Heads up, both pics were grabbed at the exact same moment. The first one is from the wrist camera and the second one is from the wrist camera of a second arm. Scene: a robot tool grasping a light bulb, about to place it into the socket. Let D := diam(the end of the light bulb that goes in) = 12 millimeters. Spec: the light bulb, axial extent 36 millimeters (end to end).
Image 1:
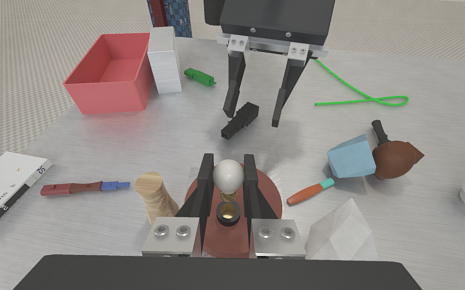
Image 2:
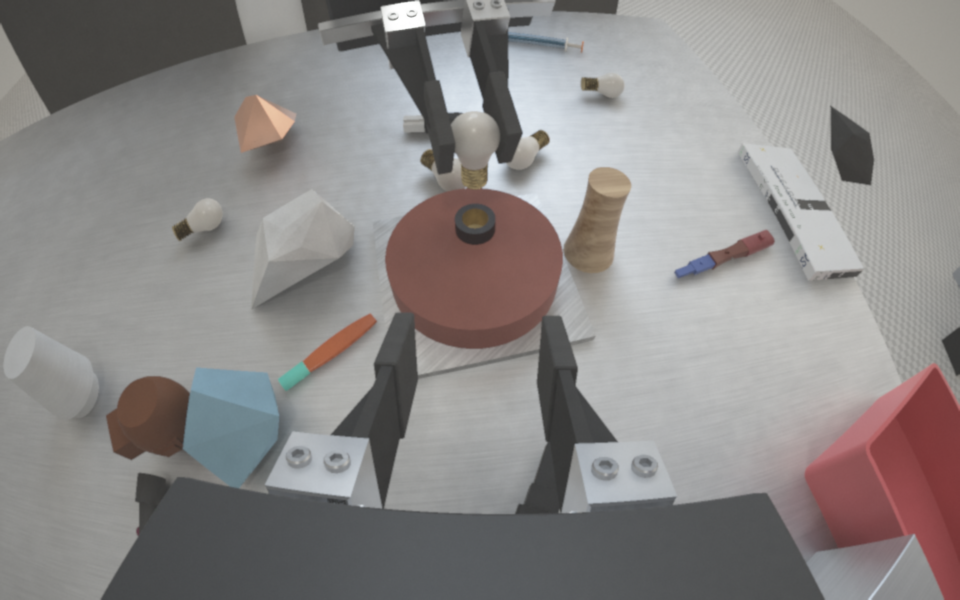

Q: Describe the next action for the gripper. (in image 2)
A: It's lined up and straight, so slide it straight in.
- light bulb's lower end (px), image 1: [228, 195]
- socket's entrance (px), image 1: [228, 210]
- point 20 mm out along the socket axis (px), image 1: [228, 198]
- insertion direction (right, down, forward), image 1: [-0.01, 0.68, 0.73]
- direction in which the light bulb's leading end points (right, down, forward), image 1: [-0.01, 0.68, 0.73]
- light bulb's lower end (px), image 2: [474, 180]
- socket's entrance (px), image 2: [475, 218]
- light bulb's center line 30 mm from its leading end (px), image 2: [474, 126]
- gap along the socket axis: 25 mm
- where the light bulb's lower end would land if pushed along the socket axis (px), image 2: [475, 218]
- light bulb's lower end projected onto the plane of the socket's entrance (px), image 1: [228, 210]
